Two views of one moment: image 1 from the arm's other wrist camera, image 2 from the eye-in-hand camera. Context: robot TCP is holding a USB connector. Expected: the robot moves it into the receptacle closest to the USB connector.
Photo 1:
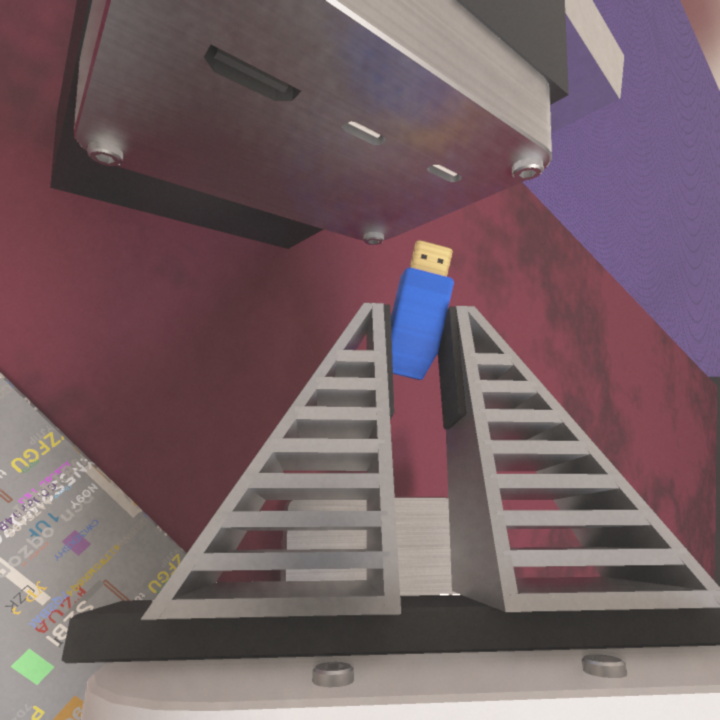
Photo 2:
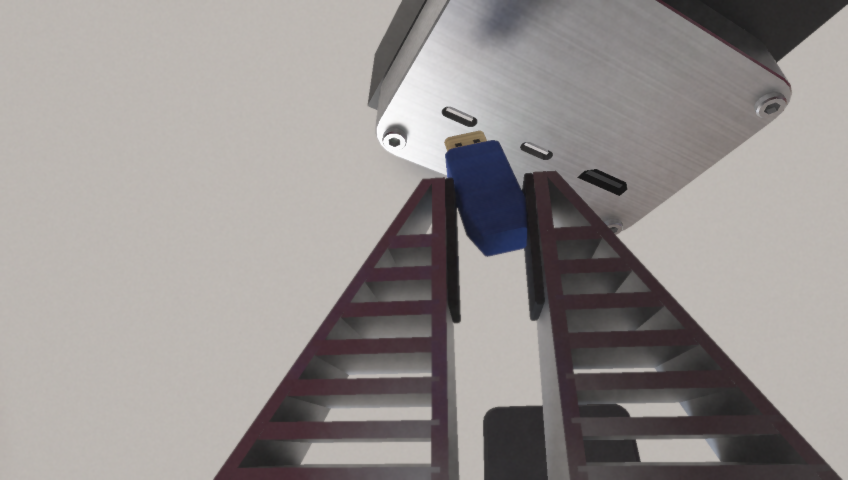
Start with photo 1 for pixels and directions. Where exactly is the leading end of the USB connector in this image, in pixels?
(434, 245)

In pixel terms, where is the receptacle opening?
(444, 173)

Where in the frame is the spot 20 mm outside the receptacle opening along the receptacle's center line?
(445, 267)

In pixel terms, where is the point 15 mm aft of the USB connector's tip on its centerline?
(418, 312)

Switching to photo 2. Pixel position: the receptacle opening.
(459, 116)

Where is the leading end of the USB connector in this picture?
(463, 137)

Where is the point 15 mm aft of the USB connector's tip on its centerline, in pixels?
(483, 186)

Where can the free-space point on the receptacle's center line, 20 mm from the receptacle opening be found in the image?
(461, 180)

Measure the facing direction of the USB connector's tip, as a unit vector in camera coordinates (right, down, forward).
[-0.19, -0.72, 0.66]

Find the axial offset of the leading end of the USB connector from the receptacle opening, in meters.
0.0135 m

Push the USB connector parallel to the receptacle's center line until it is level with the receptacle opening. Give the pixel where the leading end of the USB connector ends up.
(462, 96)

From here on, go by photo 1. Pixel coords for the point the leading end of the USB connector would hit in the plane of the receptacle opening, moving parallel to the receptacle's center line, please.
(433, 186)

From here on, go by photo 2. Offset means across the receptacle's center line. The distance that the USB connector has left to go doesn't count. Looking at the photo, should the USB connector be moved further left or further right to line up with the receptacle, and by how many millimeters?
Further left, 0.8 mm

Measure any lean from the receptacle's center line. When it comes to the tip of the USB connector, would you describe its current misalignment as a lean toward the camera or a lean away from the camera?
Away

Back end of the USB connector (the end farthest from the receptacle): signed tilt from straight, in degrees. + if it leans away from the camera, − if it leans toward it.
-3.9°

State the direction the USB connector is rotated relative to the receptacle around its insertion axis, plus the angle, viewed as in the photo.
counterclockwise, 33.8°

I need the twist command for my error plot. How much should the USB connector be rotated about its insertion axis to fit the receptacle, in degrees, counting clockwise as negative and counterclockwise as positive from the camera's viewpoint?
-33.8°

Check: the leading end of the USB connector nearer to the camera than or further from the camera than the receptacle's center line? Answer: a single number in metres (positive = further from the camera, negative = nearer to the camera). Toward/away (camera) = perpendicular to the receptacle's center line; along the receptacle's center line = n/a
-0.0056

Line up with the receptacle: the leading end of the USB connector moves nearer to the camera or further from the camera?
further
